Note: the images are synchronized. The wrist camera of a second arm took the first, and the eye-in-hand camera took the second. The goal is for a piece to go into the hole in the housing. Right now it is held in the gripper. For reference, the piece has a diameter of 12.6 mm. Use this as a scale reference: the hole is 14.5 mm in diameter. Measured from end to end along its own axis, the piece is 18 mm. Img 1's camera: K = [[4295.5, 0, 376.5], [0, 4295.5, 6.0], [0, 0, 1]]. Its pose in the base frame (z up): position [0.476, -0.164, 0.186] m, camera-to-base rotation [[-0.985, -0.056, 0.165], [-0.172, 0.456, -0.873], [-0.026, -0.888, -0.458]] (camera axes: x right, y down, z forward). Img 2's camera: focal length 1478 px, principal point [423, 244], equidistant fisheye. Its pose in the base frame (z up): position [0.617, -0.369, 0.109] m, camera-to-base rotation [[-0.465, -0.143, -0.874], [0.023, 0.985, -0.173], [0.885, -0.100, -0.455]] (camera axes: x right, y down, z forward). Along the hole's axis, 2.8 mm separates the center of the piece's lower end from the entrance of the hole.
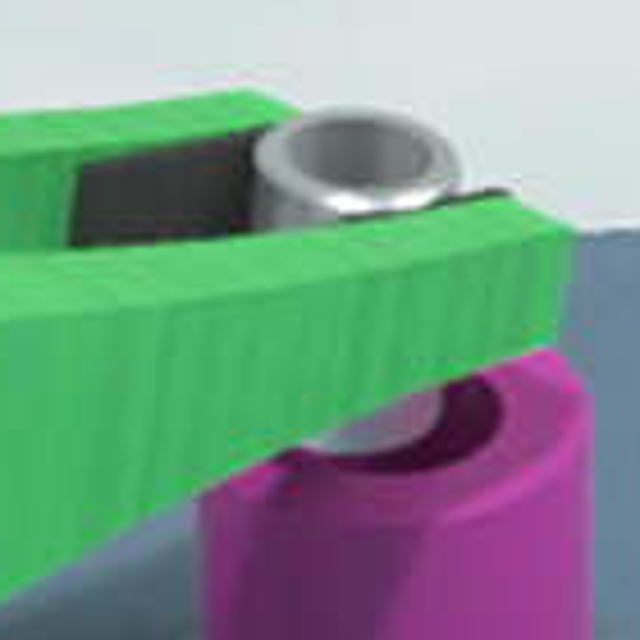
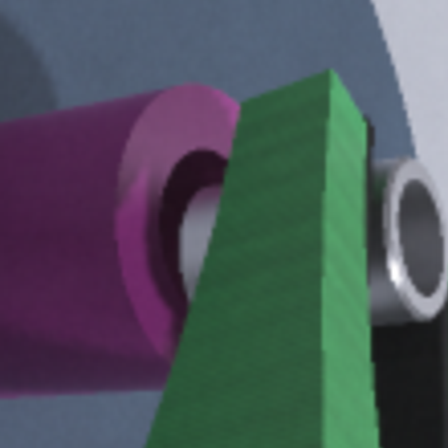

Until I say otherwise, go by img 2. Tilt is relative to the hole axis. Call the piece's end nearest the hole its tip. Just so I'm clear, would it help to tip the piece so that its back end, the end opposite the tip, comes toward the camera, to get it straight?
Yes

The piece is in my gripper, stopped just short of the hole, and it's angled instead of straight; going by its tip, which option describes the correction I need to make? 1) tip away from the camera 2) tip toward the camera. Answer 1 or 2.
1

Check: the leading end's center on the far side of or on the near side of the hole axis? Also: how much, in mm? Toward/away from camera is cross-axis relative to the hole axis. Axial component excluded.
Near side, 3 mm

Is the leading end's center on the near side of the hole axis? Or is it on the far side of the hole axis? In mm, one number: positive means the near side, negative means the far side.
3

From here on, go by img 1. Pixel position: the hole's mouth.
[391, 413]

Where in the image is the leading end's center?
[340, 398]

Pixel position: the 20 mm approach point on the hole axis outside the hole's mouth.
[383, 138]

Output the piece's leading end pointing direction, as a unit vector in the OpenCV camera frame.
[-0.07, 0.89, 0.45]

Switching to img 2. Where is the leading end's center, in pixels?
[221, 263]

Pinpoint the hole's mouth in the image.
[211, 234]

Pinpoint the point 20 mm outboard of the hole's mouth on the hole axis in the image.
[423, 207]

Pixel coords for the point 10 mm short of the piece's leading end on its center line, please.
[332, 249]

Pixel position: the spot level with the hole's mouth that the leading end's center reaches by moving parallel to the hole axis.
[193, 266]

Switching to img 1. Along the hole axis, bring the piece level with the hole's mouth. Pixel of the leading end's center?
[341, 436]
